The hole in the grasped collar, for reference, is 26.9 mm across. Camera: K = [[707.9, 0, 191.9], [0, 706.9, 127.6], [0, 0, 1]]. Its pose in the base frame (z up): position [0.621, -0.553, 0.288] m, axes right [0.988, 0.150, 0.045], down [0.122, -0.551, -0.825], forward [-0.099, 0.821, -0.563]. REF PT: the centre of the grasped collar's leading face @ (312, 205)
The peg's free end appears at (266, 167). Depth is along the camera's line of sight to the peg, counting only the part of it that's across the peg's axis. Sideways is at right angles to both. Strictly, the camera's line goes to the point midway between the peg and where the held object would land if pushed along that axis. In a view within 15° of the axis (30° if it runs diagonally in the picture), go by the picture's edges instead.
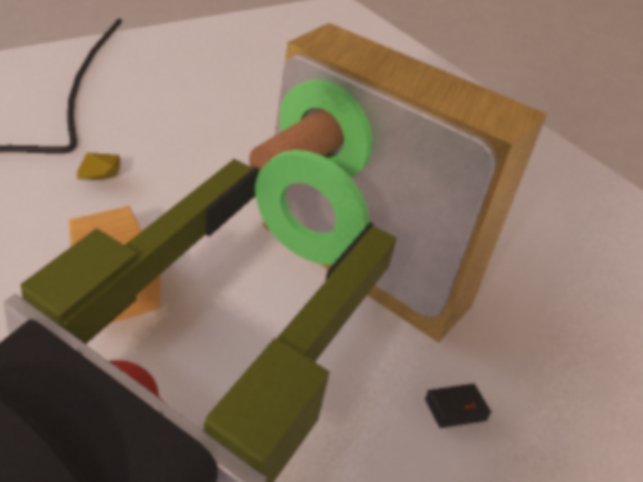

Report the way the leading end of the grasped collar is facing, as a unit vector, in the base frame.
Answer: [0.50, 0.87, -0.01]

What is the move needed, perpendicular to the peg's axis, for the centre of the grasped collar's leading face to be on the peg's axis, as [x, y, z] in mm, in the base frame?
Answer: [-25.8, 19.1, -1.4]

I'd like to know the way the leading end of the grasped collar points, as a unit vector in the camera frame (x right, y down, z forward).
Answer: [0.62, -0.41, 0.67]

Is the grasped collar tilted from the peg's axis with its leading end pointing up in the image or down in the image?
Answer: Up

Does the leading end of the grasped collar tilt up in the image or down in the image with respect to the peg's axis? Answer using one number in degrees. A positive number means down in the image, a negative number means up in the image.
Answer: -5.2

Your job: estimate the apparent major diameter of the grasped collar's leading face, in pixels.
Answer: 126 px

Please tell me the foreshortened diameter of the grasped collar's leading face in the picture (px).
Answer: 88 px

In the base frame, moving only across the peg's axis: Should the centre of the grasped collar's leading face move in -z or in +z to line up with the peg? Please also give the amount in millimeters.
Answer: -z, 1 mm

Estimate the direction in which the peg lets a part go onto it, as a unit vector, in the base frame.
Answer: [0.59, 0.80, 0.00]

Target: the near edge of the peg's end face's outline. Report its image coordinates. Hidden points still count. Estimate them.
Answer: (278, 158)

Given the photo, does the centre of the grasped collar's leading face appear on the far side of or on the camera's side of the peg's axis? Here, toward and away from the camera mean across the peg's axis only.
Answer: Camera's side

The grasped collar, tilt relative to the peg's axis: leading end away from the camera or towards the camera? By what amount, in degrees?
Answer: Away, 4.2°

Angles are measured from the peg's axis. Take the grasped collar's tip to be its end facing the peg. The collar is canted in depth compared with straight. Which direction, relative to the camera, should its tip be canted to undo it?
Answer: Toward the camera

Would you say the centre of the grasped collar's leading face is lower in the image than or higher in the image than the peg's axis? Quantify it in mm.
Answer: Lower, 25 mm

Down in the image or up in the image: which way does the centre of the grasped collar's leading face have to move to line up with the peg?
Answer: Up

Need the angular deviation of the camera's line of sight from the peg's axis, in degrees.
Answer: 49.5°

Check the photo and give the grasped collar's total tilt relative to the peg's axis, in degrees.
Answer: 6.7°
